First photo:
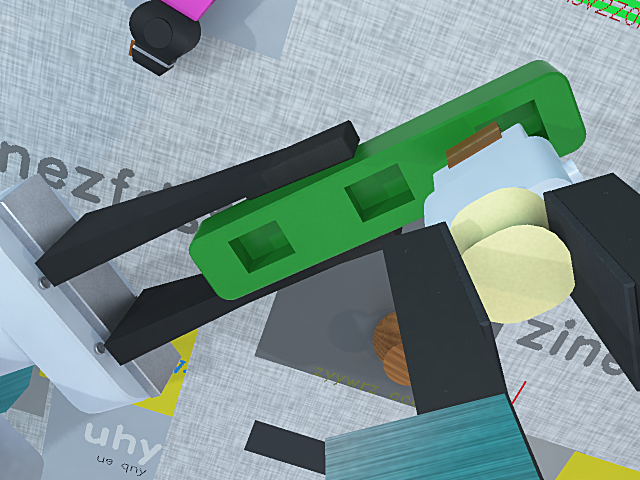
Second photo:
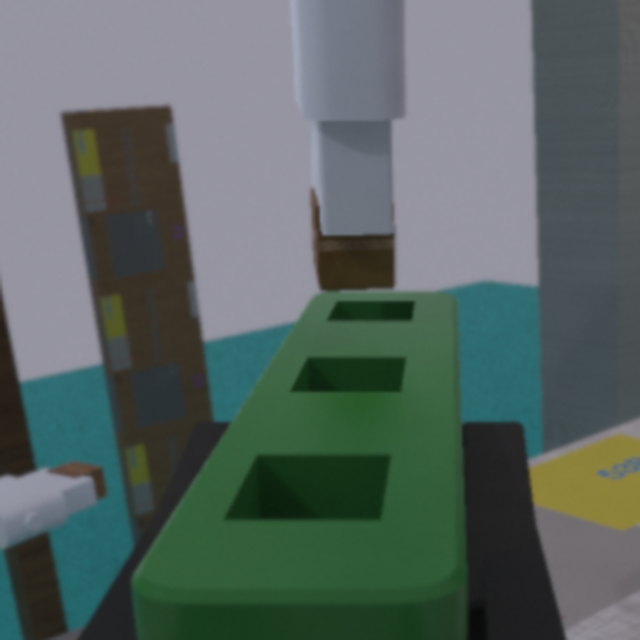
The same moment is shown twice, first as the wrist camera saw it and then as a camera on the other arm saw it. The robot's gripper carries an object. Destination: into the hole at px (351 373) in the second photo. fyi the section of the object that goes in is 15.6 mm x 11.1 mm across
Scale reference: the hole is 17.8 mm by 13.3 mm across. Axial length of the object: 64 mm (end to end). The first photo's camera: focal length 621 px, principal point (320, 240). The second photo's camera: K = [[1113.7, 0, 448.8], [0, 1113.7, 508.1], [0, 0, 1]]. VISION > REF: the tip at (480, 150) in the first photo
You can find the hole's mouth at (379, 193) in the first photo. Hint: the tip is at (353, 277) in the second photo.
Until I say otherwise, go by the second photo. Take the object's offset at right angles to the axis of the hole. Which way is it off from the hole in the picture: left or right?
Right

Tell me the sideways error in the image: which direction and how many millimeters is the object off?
Right, 1 mm

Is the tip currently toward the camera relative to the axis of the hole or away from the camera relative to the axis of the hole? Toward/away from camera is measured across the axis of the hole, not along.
away

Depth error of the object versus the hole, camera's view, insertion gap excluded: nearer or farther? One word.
farther

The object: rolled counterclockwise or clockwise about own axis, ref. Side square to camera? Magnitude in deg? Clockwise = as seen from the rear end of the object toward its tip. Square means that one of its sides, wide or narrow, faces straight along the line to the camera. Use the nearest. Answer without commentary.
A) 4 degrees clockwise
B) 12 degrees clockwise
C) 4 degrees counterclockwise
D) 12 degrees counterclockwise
C

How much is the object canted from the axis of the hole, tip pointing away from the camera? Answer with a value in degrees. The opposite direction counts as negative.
+5

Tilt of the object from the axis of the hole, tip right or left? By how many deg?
0 degrees

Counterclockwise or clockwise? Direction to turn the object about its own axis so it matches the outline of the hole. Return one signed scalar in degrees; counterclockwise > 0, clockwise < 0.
-9

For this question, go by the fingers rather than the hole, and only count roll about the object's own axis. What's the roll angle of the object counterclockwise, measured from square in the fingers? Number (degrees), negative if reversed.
+19
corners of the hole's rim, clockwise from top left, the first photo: (343, 187), (397, 162), (415, 199), (363, 222)
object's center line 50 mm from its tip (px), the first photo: (504, 239)
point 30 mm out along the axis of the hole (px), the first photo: (383, 239)
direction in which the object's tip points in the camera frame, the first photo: [0.12, -0.50, 0.86]
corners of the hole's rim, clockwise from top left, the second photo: (307, 357), (406, 357), (401, 391), (289, 391)
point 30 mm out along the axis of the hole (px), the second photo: (343, 123)
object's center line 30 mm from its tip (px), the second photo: (346, 65)
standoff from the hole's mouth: 7 mm
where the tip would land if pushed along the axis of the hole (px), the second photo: (354, 323)
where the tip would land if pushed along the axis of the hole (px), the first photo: (476, 142)

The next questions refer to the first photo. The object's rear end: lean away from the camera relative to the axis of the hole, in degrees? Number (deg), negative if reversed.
+1

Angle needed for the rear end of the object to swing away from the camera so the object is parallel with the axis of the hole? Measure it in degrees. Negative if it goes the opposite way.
-1
